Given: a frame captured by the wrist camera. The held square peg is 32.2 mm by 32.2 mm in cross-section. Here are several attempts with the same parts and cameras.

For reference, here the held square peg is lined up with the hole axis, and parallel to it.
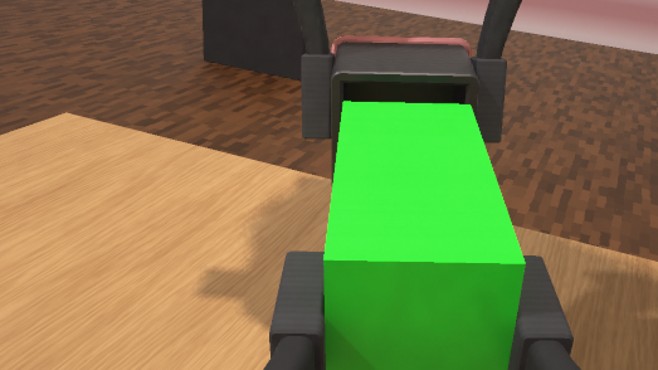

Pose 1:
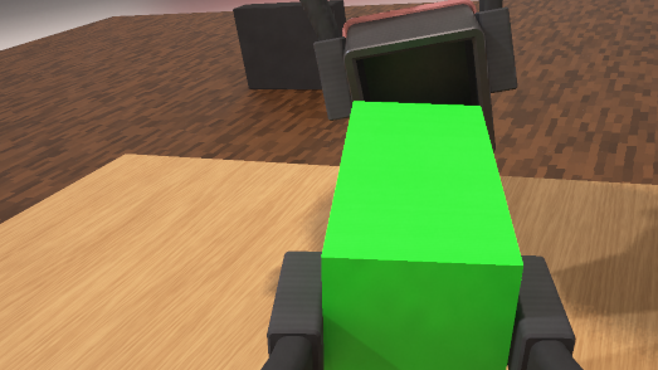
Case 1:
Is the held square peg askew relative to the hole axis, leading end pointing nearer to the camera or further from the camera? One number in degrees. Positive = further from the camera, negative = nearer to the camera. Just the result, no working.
+0.6
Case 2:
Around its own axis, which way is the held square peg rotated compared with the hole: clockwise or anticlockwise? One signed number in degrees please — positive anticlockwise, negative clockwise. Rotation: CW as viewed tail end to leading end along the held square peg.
-11.7
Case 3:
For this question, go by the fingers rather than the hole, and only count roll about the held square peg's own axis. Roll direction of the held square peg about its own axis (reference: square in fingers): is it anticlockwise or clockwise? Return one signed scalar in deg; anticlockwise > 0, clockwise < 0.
0.0
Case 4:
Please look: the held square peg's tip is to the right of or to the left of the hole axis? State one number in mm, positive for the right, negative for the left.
-4.5
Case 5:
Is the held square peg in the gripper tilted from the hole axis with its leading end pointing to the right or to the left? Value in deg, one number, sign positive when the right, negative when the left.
+2.3
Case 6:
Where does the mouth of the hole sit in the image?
(422, 105)
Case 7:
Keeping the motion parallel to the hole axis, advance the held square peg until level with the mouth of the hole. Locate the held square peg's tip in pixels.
(409, 125)

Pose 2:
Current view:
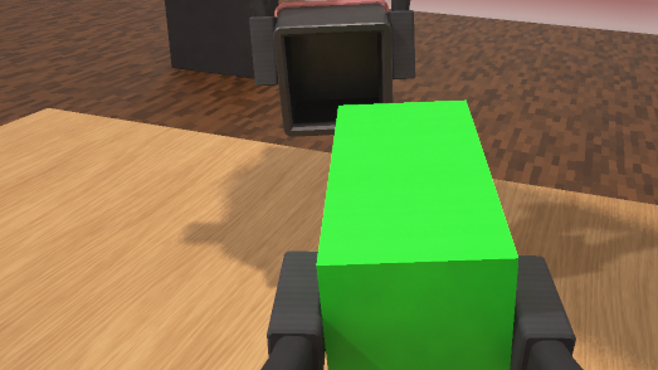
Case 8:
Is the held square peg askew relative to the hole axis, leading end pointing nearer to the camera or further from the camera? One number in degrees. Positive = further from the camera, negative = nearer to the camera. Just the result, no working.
+0.6
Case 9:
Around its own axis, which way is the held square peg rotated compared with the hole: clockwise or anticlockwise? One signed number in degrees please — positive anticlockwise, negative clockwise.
+0.9
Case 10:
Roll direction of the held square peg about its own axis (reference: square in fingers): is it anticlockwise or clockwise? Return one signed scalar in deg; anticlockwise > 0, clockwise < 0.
+3.9
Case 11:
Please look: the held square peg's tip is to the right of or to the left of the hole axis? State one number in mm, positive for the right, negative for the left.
+17.4
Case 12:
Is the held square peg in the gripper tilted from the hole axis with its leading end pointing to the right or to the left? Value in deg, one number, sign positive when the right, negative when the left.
+3.6
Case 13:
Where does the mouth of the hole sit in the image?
(335, 82)
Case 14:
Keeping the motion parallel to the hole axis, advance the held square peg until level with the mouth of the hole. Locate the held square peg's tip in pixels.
(385, 79)

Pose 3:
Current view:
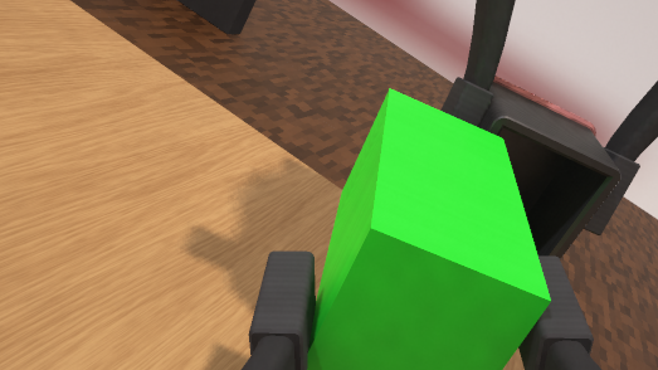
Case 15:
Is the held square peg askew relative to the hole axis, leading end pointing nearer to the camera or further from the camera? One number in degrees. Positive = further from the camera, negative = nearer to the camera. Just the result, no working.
+2.7
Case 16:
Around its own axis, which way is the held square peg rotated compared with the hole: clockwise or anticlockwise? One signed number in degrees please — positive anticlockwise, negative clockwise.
+2.3
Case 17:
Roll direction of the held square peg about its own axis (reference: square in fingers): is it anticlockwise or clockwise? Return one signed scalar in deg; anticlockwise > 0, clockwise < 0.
-22.1
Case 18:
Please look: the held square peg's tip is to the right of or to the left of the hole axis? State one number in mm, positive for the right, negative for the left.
-24.3
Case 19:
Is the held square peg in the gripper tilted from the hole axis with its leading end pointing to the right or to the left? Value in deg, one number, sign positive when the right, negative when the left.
+2.7
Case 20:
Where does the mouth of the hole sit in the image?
(523, 203)
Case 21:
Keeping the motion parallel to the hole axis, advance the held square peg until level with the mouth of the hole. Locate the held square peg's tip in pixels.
(419, 163)

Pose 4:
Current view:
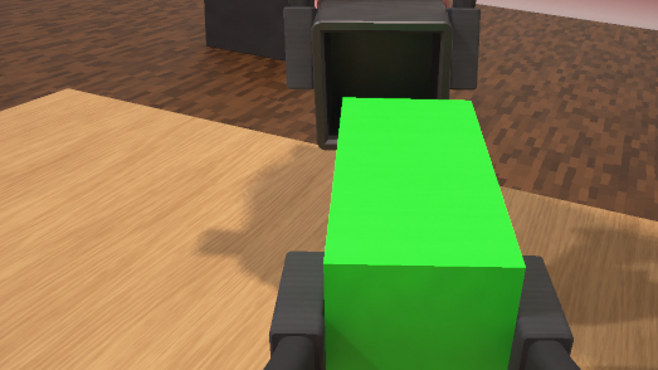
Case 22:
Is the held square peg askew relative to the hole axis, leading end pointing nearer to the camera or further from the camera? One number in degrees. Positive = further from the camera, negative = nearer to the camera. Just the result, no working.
0.0
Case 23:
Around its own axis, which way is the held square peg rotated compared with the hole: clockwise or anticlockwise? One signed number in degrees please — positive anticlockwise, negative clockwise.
-1.2
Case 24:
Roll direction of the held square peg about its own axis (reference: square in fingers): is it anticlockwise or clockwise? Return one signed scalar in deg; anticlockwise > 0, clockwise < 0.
0.0
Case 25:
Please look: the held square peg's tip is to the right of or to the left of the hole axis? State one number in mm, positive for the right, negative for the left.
+5.2
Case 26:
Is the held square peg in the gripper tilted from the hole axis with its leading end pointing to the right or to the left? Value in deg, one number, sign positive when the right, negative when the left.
0.0
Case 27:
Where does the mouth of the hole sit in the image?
(382, 89)
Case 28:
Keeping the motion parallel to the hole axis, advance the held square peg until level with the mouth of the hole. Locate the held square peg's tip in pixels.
(400, 114)

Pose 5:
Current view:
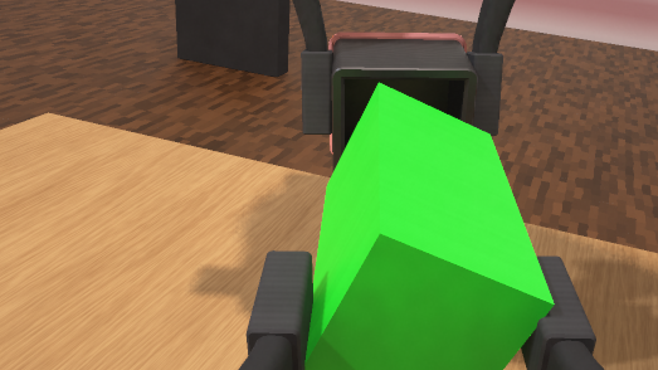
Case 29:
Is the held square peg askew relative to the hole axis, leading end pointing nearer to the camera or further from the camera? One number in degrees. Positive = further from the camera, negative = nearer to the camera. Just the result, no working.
+0.8
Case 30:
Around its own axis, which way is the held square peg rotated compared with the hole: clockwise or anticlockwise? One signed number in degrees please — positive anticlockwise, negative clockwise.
-24.4
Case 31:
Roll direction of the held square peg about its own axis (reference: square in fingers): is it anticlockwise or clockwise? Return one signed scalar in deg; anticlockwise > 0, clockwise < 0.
-24.4
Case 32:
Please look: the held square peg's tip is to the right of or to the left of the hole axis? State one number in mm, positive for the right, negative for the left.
0.0
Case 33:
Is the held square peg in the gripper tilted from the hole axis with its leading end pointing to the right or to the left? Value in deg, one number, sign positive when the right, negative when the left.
+2.2
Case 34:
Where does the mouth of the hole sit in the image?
(402, 136)
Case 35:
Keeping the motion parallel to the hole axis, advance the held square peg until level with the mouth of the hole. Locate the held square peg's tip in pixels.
(402, 137)

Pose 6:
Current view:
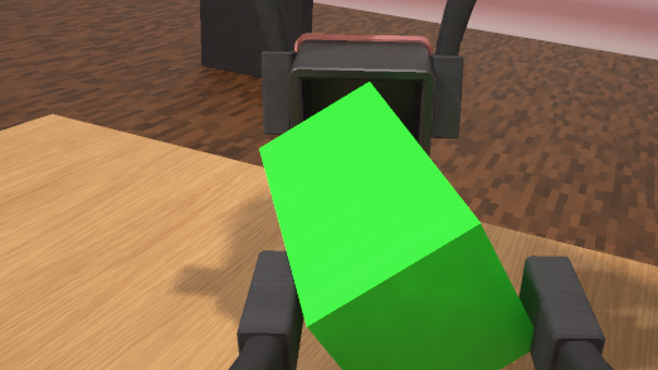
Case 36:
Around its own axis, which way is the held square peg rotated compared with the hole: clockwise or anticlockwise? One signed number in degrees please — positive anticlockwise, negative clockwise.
+28.8
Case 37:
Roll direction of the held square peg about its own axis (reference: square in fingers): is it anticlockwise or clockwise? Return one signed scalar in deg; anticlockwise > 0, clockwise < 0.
+28.8
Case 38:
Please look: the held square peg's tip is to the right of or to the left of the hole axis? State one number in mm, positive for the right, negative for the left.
-4.0
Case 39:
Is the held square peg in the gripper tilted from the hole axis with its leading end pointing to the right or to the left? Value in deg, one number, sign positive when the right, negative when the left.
-14.9
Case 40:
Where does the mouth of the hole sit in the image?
(361, 137)
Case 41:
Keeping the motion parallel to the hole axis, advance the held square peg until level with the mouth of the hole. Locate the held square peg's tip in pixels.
(347, 137)

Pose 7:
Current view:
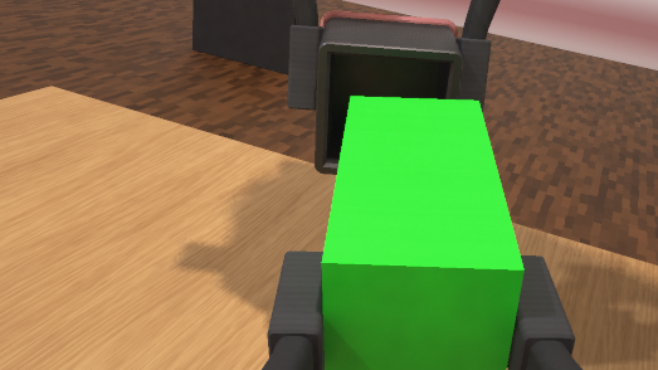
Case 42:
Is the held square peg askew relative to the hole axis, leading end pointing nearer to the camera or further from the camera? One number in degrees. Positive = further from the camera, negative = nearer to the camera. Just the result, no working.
-1.4
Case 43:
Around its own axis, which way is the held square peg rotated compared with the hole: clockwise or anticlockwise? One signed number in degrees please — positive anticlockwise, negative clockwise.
+3.0
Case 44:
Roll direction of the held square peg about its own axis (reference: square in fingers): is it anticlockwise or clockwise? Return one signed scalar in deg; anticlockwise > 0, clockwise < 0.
0.0
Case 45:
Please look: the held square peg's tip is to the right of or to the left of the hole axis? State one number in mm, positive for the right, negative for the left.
+6.2
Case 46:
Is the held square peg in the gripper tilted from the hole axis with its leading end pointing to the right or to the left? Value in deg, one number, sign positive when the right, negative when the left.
+1.9
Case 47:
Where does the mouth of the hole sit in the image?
(385, 116)
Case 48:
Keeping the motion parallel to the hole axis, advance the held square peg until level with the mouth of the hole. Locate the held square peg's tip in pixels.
(408, 127)
